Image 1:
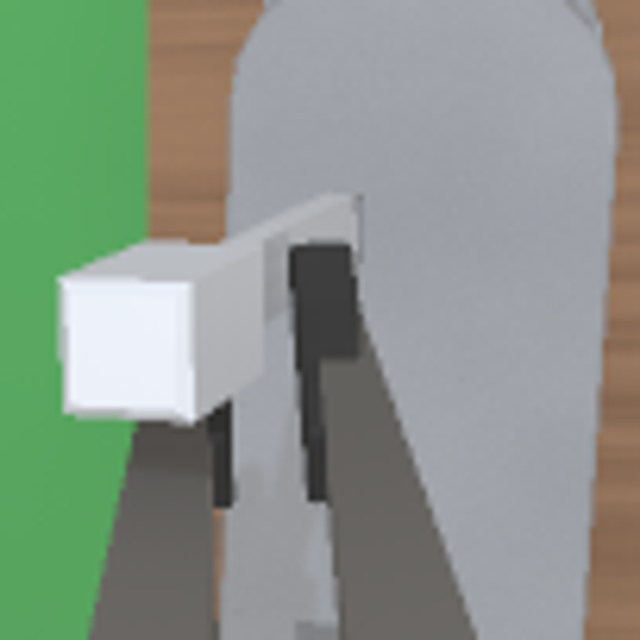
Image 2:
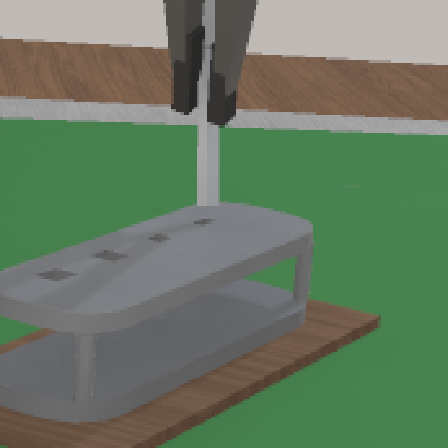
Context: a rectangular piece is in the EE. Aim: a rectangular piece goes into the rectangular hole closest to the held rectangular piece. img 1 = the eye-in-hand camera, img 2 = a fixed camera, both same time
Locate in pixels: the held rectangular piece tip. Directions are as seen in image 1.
[341, 228]
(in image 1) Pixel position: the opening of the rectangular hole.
[344, 228]
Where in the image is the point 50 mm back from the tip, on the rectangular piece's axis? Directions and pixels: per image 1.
[191, 312]
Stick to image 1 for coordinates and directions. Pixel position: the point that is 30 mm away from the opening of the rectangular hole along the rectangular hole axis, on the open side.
[322, 325]
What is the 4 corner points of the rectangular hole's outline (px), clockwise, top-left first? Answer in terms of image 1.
[329, 193], [362, 195], [360, 263], [327, 262]
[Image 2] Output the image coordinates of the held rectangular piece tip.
[207, 205]
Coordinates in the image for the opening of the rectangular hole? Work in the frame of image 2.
[204, 221]
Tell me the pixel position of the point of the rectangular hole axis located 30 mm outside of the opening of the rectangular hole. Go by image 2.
[212, 123]
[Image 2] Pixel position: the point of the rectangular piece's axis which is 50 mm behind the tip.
[208, 36]
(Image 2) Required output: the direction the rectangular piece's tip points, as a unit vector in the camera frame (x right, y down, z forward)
[-0.01, 0.99, 0.14]
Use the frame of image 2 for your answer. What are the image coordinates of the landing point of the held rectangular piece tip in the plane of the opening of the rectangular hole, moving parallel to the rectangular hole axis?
[206, 220]
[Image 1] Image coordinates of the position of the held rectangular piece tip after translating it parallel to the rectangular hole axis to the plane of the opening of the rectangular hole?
[344, 215]
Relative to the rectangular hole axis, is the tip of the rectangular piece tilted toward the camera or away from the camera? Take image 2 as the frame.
toward
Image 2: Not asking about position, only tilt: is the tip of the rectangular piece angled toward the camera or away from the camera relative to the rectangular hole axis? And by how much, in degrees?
toward, 13.0 degrees
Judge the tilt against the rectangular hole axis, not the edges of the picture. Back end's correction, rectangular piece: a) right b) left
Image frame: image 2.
a
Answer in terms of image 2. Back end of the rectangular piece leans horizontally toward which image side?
Left
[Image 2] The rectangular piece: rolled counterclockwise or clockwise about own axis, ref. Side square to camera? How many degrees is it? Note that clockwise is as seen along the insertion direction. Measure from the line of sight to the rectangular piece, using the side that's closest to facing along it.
Can't tell exactly from this view: probably between 41.0 degrees clockwise and 7.0 degrees counterclockwise. A closer look or another angle would help.
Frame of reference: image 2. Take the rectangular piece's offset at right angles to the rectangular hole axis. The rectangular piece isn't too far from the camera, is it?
Yes, it is.
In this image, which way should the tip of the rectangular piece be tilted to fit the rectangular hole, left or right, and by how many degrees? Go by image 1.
Left, 12.1 degrees
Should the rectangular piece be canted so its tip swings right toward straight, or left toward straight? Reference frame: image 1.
Left
